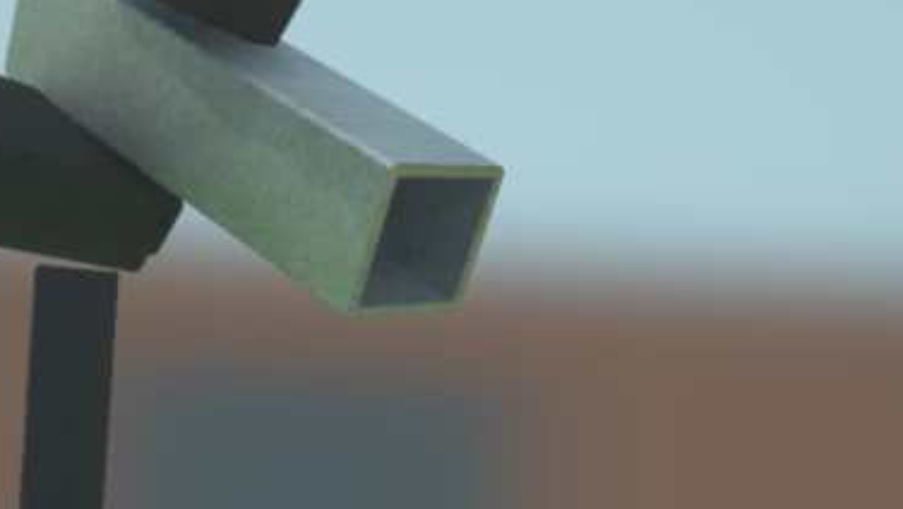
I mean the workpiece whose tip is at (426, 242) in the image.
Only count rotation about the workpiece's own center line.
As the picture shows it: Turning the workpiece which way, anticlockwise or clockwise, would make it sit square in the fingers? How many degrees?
14° clockwise
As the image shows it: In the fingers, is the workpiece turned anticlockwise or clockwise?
Anticlockwise
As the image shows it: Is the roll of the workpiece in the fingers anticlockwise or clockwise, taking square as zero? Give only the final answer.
Anticlockwise
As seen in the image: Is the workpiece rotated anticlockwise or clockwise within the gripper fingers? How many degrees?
14° anticlockwise
